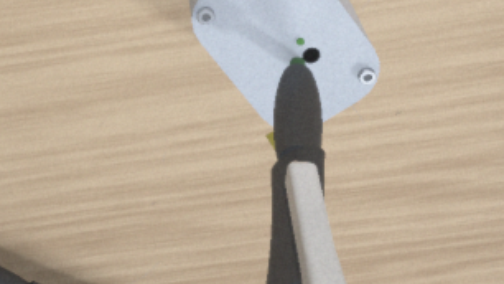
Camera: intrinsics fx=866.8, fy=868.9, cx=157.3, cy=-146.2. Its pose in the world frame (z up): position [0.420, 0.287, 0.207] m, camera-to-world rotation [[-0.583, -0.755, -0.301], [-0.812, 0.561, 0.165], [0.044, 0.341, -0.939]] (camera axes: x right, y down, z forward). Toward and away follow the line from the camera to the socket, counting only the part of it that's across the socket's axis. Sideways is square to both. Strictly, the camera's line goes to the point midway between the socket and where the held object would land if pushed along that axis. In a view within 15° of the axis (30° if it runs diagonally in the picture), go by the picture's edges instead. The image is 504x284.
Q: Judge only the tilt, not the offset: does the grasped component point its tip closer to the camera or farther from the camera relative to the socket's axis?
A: Farther
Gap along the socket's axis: 0.6 mm
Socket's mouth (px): (311, 55)

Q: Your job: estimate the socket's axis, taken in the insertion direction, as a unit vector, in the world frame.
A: [0.00, 0.00, -1.00]

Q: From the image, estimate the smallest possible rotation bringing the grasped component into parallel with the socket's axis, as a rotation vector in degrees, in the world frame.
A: [3, -15, 0]
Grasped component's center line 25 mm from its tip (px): (297, 109)
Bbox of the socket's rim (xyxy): [302, 47, 320, 63]

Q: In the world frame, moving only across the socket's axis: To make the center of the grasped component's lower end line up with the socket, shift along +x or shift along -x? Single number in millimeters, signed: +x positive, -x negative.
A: -0.4
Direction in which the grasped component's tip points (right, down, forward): [0.16, -0.16, 0.97]
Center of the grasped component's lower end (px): (297, 64)

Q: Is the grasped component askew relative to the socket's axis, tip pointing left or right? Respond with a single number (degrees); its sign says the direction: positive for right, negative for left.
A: +7.2

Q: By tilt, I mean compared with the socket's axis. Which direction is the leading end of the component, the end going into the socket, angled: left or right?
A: right
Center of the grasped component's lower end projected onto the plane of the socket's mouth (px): (297, 62)

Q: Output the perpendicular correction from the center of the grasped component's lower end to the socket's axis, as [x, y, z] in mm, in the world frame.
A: [-0.4, -4.0, 0.0]
